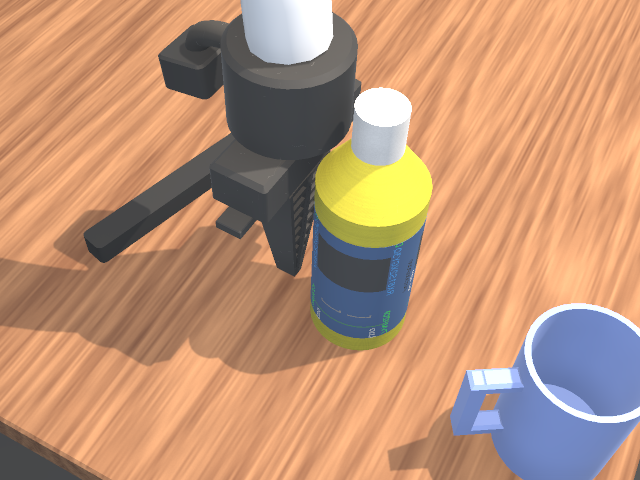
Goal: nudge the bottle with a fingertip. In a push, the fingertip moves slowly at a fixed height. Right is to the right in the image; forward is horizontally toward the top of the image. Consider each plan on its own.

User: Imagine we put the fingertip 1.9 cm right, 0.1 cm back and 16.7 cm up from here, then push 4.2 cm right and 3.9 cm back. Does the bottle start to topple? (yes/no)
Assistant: yes

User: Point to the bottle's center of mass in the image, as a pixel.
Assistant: [366, 240]

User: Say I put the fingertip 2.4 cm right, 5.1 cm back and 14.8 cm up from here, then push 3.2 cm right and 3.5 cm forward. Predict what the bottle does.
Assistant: It starts to tip over.

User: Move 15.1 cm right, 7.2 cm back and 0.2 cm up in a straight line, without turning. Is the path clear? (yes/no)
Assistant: no
